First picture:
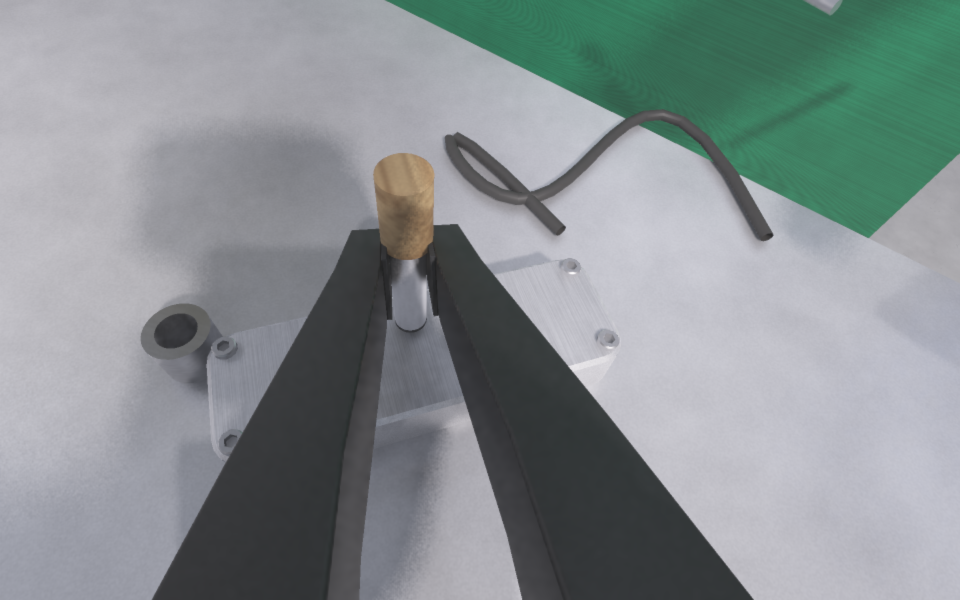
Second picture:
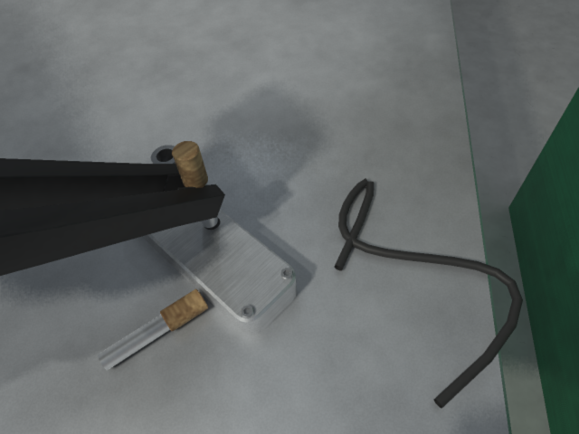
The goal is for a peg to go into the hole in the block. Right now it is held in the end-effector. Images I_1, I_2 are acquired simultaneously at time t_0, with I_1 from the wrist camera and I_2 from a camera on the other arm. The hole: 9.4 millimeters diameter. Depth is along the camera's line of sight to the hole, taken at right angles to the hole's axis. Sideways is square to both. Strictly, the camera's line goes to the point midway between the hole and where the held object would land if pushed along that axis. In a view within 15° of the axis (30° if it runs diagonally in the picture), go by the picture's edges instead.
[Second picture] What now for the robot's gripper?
Shift the peg 0.8 mm right. Then push it straight in.
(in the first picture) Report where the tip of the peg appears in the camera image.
x=410, y=316
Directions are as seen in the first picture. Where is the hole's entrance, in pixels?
x=410, y=318
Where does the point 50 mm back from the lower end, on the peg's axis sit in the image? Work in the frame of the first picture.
x=404, y=192
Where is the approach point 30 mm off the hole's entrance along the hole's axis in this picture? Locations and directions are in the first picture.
x=406, y=256
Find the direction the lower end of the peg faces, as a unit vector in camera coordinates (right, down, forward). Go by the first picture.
[-0.09, 0.55, 0.83]
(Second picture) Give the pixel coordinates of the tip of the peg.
x=209, y=220
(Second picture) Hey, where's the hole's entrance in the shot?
x=211, y=222
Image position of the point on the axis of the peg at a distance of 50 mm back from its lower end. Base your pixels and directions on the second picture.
x=188, y=158
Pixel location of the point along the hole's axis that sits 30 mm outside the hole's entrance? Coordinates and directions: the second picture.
x=200, y=188
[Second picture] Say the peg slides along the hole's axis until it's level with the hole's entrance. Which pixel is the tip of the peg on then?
x=210, y=223
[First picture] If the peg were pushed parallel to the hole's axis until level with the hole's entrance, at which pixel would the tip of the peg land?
x=411, y=321
